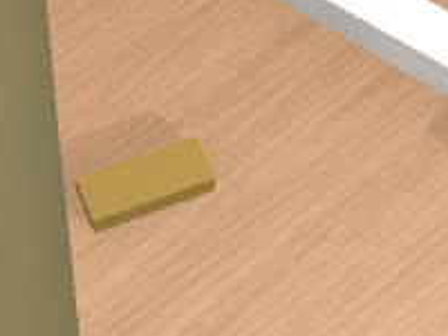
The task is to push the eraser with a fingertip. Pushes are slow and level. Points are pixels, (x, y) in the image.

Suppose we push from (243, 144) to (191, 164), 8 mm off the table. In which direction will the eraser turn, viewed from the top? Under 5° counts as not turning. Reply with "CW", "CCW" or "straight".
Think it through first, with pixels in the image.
In the image, it goes mostly left.
The center of mass is at (145, 184).
The push's line passes through the center of mass.
Pushing left, through the center of mass, slides it with almost no turn.
Answer: straight
